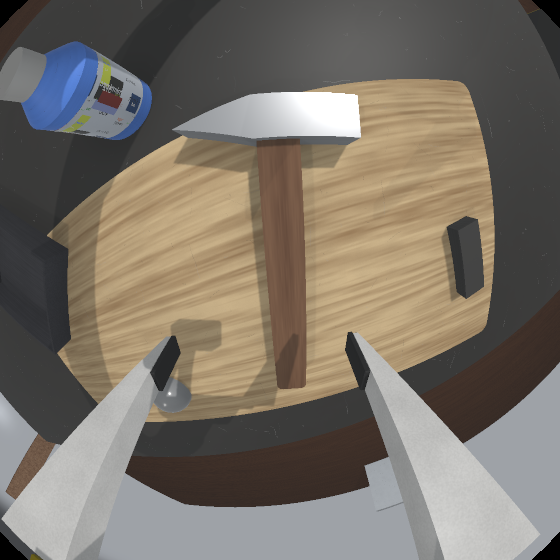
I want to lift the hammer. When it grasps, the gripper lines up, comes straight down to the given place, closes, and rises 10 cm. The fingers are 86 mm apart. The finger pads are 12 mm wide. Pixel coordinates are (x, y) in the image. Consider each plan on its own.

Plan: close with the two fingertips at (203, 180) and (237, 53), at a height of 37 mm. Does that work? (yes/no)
no

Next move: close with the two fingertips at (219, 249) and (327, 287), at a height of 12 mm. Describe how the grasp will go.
It swings in the fingers, since they grip too far from its center of mass.
